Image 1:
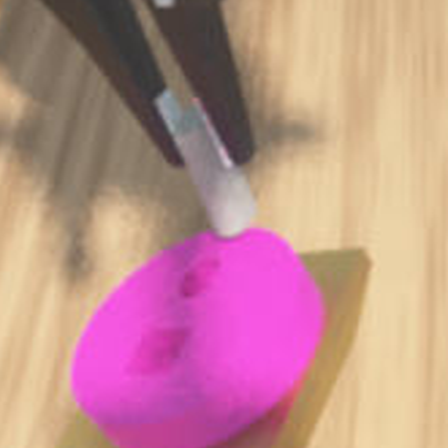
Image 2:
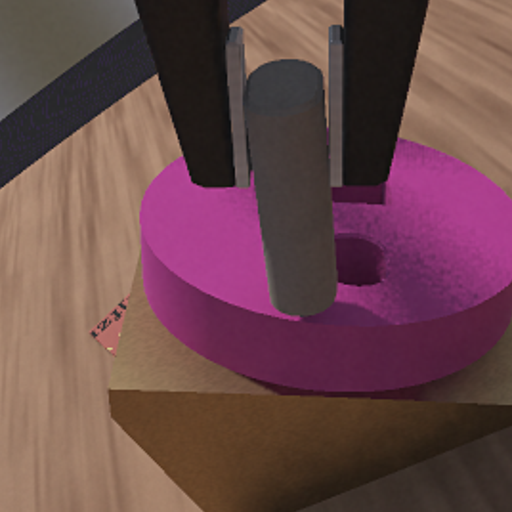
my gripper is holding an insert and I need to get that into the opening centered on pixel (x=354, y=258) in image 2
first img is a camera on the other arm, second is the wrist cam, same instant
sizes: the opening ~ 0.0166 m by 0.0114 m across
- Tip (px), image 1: (237, 221)
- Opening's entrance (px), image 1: (197, 276)
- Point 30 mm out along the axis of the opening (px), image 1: (145, 204)
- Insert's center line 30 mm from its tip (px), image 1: (203, 139)
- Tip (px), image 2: (303, 286)
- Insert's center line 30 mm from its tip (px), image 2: (288, 131)
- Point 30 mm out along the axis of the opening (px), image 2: (371, 107)
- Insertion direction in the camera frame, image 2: [-0.08, 0.71, 0.70]
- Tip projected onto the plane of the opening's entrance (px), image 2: (302, 310)
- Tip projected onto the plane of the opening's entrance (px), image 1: (245, 233)
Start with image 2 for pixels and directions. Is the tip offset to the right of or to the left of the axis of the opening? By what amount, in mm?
Left, 8 mm
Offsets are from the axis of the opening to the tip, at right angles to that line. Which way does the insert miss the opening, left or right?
left
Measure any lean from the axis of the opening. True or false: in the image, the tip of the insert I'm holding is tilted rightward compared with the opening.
True
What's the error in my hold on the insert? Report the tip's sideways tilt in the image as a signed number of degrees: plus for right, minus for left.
7°
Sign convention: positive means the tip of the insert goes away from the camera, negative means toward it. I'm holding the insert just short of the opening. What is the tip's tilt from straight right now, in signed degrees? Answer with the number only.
7
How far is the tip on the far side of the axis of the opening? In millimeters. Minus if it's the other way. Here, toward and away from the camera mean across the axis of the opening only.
-18
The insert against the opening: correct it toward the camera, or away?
away
